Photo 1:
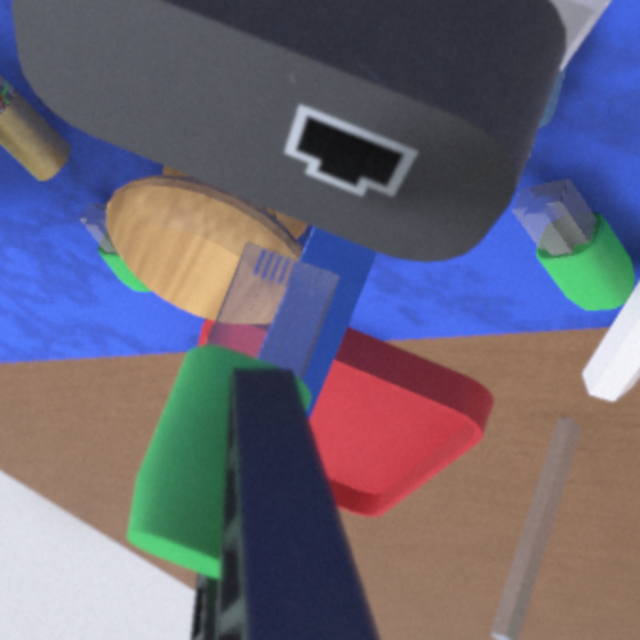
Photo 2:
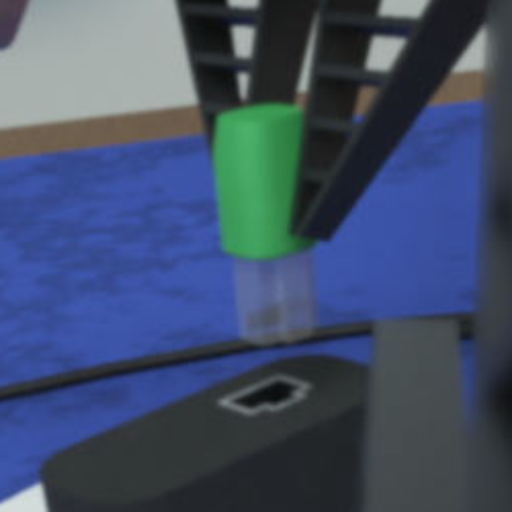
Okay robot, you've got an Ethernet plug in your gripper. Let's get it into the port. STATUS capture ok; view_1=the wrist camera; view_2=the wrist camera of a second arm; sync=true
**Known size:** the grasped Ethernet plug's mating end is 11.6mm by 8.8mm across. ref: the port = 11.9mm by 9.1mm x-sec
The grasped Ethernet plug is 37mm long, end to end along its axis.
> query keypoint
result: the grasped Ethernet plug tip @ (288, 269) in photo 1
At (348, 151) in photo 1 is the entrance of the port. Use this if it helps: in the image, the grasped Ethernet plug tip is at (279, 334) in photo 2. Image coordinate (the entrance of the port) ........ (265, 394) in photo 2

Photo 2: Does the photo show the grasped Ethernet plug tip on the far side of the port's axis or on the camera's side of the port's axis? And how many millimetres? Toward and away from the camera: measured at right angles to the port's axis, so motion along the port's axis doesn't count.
6.6 mm to the camera's side
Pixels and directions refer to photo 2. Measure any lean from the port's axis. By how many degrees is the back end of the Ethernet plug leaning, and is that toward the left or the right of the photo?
2°, toward the right.
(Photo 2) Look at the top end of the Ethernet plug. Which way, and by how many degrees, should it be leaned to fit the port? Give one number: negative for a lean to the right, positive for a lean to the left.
+2°
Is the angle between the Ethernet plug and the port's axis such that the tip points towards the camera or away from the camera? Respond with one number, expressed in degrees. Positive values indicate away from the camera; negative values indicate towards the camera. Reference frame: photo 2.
-1
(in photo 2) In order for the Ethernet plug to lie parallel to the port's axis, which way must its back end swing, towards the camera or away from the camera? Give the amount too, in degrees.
1° towards
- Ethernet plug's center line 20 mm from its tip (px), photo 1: (233, 415)
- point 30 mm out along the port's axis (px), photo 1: (253, 369)
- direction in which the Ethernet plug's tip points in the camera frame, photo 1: [0.36, -0.89, 0.29]
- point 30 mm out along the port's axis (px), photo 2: (242, 228)
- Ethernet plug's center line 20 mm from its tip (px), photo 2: (269, 217)
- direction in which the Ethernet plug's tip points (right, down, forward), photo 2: [0.09, 0.96, 0.28]
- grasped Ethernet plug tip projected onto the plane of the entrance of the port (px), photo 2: (289, 406)
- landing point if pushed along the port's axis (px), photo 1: (325, 184)
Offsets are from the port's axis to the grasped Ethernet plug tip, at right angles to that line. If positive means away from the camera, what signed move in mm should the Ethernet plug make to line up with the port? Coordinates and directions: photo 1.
-7.6 mm
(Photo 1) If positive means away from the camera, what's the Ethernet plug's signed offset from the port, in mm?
+7.6 mm
